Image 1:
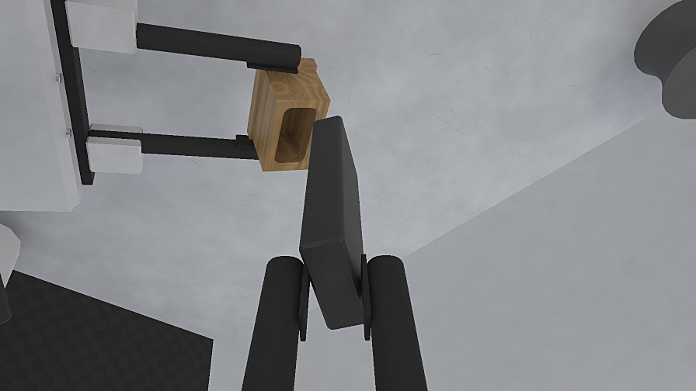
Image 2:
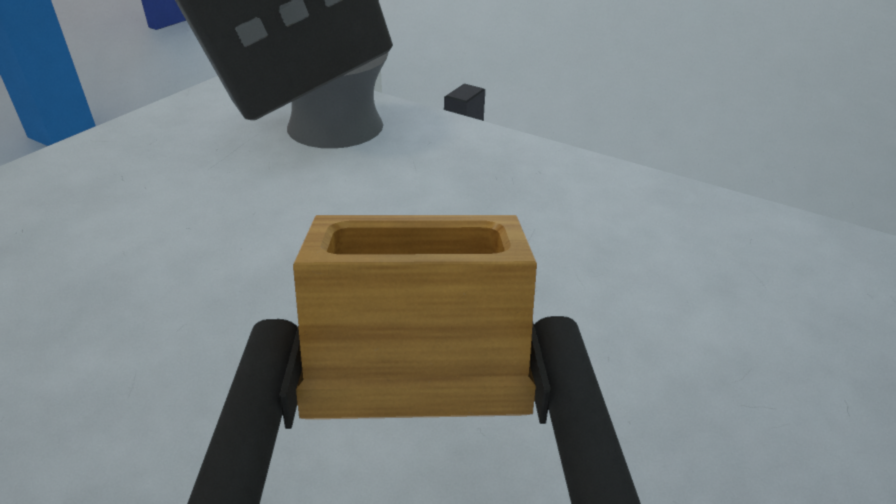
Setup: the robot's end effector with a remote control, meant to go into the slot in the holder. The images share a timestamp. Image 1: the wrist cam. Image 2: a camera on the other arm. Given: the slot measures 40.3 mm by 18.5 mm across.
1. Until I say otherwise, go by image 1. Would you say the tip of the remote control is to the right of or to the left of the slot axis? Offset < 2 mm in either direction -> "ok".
Right

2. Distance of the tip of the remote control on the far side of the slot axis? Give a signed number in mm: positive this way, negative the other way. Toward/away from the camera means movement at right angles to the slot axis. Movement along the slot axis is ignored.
-16

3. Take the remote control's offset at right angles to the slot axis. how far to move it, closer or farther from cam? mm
farther, 16 mm

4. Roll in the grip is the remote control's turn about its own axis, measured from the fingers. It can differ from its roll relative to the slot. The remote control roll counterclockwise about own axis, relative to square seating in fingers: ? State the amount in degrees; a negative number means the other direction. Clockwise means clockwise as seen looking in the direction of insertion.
14

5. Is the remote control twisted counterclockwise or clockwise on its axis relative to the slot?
Counterclockwise

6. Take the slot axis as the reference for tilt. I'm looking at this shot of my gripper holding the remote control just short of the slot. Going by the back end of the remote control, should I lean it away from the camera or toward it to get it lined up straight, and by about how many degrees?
Away from the camera, 25°

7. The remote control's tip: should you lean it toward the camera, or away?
toward

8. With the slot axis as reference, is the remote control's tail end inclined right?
No

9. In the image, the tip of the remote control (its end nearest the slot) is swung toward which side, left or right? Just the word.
right
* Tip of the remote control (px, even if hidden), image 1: (336, 150)
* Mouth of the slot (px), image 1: (295, 138)
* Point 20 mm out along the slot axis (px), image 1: (305, 162)
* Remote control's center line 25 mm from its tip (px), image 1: (336, 174)
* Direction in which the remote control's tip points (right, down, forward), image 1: [-0.03, -0.50, 0.87]
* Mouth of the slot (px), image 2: (416, 236)
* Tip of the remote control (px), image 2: (313, 75)
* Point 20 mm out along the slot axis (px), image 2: (415, 152)
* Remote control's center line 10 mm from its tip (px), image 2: (295, 33)
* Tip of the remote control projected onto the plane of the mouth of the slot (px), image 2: (324, 225)
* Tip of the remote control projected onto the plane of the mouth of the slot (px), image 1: (315, 106)
